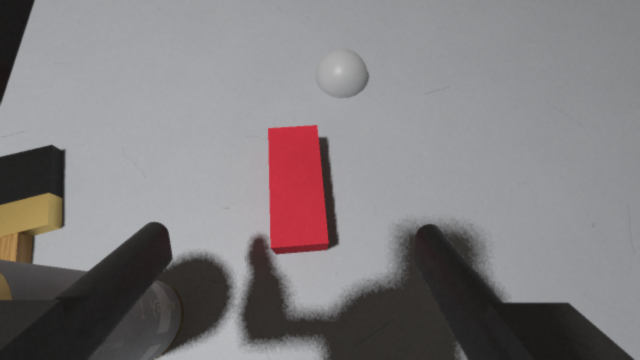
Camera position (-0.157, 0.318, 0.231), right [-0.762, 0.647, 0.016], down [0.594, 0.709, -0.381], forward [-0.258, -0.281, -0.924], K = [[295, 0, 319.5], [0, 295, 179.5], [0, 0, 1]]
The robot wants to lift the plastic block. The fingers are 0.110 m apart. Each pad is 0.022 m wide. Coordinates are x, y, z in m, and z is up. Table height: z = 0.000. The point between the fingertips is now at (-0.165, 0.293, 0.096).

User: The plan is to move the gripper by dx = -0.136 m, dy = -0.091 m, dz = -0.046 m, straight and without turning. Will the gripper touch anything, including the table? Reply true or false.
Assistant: false

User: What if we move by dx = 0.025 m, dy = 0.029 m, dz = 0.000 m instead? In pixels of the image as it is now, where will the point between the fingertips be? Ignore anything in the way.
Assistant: (288, 339)

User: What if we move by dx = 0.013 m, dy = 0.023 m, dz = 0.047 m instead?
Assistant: (295, 309)

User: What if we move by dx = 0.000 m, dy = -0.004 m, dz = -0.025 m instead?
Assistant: (292, 247)

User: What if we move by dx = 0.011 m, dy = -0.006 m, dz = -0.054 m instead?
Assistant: (279, 263)
